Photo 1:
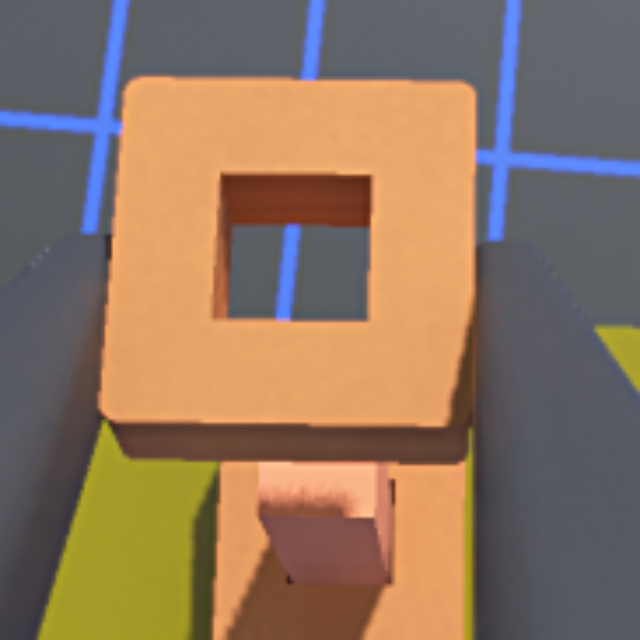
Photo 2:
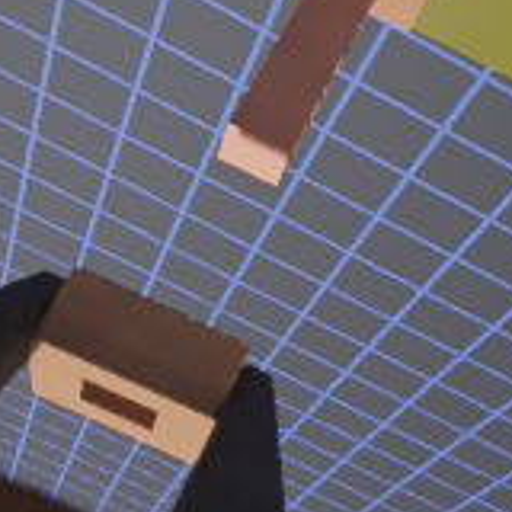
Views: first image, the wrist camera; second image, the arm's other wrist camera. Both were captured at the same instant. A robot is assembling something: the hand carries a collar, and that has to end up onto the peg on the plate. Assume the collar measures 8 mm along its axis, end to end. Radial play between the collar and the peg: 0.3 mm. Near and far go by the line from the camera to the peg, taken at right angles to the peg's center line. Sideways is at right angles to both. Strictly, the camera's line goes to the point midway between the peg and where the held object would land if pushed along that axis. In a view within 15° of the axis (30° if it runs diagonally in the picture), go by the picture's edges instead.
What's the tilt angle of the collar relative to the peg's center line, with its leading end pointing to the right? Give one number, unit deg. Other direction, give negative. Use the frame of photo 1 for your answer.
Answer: 0.0
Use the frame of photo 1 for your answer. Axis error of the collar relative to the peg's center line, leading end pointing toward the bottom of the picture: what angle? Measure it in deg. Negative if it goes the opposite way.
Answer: 5.0
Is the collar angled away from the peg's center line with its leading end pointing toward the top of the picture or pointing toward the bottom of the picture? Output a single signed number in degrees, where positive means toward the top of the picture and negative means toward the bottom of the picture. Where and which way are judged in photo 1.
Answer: -5.0
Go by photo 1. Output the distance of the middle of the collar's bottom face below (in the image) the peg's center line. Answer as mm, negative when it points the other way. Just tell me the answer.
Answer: -4.9
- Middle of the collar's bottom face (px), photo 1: (301, 295)
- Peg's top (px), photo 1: (317, 457)
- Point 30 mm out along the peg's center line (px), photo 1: (283, 350)
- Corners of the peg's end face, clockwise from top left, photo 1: (261, 398), (377, 399), (374, 517), (256, 516)
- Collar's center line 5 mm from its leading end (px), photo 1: (296, 263)
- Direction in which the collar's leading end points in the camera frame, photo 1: [0.00, 0.43, 0.90]
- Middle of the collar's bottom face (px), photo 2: (157, 334)
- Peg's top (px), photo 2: (253, 155)
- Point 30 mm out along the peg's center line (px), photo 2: (108, 412)
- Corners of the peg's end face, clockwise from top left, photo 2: (228, 122), (290, 152), (276, 185), (217, 157)
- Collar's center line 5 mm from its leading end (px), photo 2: (131, 380)
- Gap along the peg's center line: 19.7 mm
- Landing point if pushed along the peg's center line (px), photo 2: (244, 178)
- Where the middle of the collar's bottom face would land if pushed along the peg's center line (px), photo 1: (321, 371)
